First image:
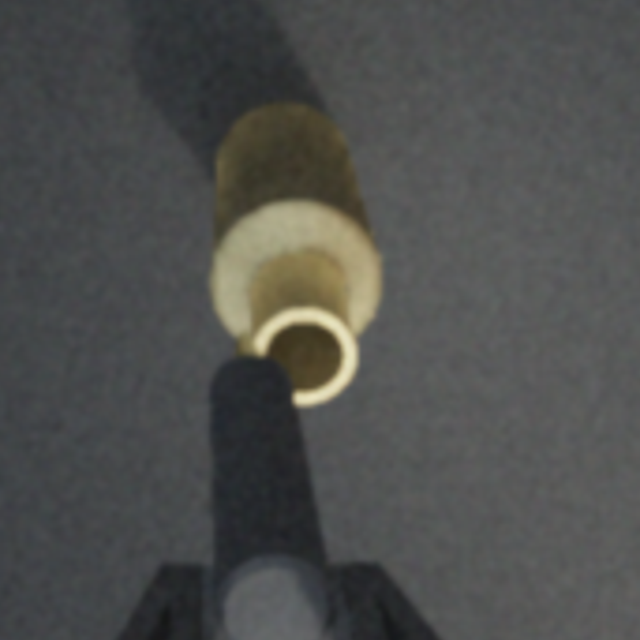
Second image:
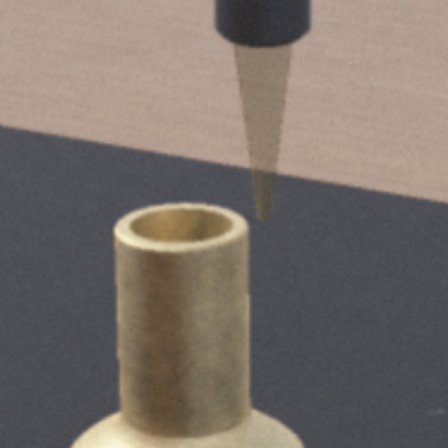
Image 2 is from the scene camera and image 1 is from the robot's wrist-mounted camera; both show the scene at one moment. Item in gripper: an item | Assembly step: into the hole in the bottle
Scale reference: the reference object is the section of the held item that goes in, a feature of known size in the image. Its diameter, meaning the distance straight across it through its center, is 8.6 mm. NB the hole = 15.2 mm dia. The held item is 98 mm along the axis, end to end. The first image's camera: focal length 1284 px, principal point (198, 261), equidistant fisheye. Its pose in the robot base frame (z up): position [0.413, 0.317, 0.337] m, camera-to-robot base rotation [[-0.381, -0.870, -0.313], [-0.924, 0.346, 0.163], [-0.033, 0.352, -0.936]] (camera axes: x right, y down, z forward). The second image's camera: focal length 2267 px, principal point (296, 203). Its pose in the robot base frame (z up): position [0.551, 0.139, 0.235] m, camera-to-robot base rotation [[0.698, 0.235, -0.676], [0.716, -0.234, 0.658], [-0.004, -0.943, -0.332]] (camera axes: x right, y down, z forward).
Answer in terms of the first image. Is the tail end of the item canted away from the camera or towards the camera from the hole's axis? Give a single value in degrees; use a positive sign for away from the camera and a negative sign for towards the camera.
-5
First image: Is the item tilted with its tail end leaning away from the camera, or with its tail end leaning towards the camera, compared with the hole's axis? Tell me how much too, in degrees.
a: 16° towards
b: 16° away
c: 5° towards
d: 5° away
c
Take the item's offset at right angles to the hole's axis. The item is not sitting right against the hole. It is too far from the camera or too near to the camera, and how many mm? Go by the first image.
Too near to the camera, by 5.8 mm.
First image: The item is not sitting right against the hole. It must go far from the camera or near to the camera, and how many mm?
Far from the camera, by 5.8 mm.
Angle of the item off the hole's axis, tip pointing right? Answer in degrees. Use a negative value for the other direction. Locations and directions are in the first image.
-2
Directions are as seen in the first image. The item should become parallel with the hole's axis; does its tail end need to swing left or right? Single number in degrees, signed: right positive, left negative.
-2
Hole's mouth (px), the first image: (304, 357)
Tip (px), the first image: (244, 334)
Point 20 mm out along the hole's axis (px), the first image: (309, 406)
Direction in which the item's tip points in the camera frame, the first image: [0.00, -0.26, 0.96]
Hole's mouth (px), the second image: (181, 225)
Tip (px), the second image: (264, 218)
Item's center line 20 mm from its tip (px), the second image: (263, 90)
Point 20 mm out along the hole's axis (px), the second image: (178, 93)
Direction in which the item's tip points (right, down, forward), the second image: [0.00, 0.91, 0.42]
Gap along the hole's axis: 1.2 mm
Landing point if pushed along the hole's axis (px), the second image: (264, 226)
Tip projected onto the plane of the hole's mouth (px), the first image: (244, 331)
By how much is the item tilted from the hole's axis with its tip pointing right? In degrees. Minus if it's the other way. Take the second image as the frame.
0
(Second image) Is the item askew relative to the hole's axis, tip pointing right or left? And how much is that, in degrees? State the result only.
0°
